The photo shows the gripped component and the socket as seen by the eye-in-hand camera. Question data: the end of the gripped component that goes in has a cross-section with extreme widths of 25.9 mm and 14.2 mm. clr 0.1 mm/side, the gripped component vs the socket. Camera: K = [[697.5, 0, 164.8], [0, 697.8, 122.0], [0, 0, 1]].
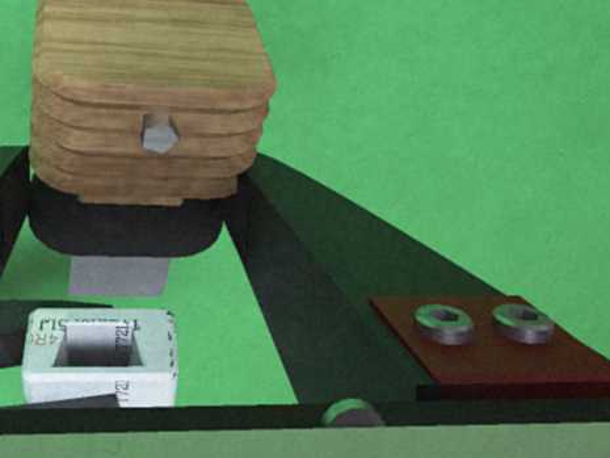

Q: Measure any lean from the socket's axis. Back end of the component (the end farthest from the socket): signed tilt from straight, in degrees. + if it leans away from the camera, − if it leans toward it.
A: -4°

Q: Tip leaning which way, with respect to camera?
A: Away from the camera.

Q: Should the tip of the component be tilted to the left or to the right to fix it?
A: The tip should be tilted to the right.

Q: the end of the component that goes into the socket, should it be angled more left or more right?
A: right

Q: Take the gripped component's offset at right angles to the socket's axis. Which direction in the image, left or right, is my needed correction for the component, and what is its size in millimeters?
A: Left, 4 mm

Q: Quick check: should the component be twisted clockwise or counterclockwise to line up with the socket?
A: clockwise

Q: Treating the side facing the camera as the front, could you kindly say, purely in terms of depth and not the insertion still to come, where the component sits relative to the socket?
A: Behind it

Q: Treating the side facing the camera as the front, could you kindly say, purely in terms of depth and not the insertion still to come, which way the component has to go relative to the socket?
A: Toward the front
